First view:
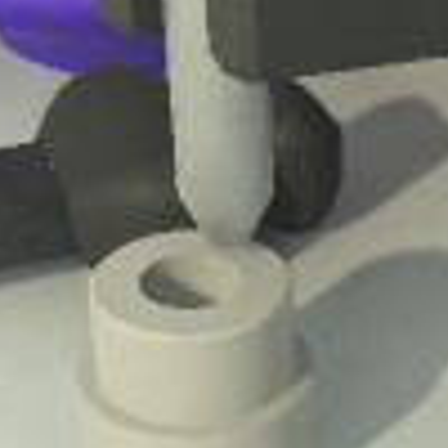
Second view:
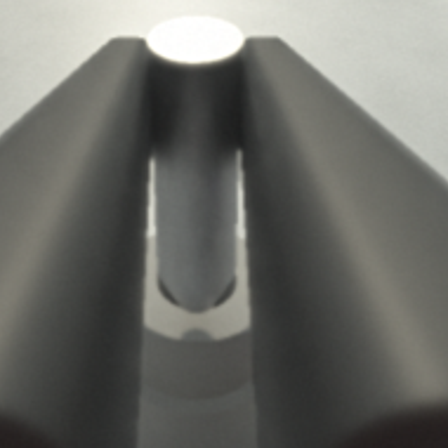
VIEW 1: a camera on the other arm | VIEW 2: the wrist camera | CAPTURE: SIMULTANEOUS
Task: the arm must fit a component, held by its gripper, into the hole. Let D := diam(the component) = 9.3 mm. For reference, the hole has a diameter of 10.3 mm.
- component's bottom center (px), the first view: [228, 237]
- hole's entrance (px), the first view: [190, 280]
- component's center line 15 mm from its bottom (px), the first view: [220, 103]
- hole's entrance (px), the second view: [196, 279]
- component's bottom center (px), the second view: [196, 300]
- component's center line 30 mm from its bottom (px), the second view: [195, 85]
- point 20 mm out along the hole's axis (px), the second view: [200, 155]
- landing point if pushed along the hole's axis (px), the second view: [196, 314]
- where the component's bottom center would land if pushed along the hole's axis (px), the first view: [229, 257]
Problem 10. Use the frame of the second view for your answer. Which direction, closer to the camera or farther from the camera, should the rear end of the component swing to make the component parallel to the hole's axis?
closer
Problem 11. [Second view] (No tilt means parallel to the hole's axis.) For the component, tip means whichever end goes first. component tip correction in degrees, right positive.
-2
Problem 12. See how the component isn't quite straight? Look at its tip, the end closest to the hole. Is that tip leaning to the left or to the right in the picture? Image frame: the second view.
Right
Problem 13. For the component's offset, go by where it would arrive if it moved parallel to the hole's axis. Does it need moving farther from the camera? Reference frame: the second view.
Yes.
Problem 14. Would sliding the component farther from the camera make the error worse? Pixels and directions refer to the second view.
No
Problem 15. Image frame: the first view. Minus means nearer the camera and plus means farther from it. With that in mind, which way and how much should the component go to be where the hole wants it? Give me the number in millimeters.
-4.0 mm
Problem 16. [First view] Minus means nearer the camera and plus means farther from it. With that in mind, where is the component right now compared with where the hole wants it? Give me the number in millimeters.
+4.0 mm
